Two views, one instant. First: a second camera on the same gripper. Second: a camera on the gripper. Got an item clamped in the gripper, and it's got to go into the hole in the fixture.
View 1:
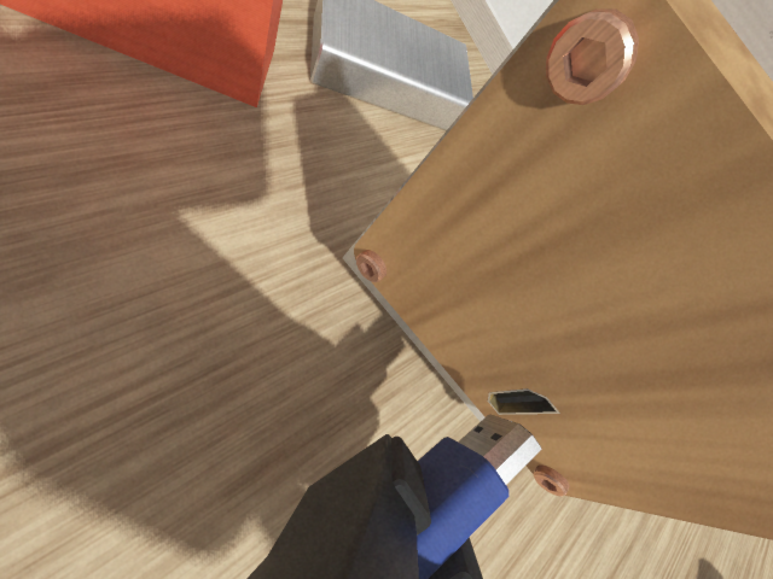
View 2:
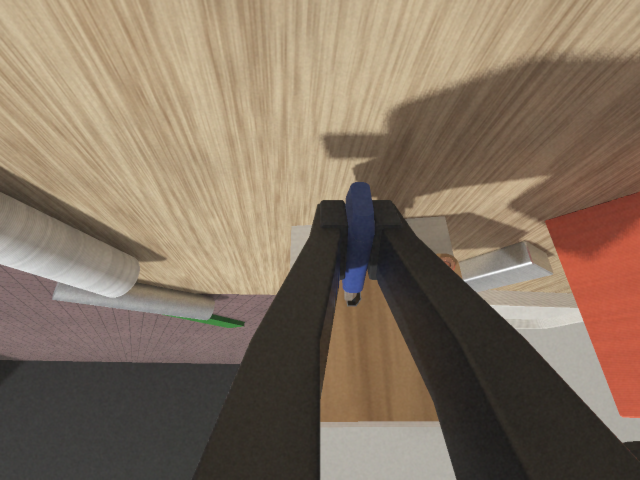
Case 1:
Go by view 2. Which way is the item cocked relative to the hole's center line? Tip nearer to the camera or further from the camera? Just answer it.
Nearer

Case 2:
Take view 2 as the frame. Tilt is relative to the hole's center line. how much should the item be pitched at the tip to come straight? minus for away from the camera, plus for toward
-14.8°

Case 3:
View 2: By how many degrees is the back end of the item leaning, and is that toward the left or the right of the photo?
5.9°, toward the right.

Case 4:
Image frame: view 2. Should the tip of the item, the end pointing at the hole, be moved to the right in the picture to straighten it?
Yes

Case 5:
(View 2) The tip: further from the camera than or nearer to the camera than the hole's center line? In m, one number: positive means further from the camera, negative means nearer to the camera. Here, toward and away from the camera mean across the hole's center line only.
-0.0004

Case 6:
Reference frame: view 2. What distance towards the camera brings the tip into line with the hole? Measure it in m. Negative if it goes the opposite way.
-0.0004
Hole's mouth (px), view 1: [516, 402]
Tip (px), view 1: [510, 427]
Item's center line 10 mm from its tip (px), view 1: [470, 465]
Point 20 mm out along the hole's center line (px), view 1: [460, 492]
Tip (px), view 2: [349, 284]
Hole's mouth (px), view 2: [353, 287]
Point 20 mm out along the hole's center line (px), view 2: [352, 270]
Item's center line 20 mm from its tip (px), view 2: [353, 253]
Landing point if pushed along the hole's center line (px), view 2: [349, 288]
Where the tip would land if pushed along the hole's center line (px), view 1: [522, 407]

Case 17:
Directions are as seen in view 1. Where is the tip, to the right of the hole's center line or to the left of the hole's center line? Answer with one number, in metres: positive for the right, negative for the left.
0.0013

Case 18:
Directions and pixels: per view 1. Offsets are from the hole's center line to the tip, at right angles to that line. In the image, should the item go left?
Yes
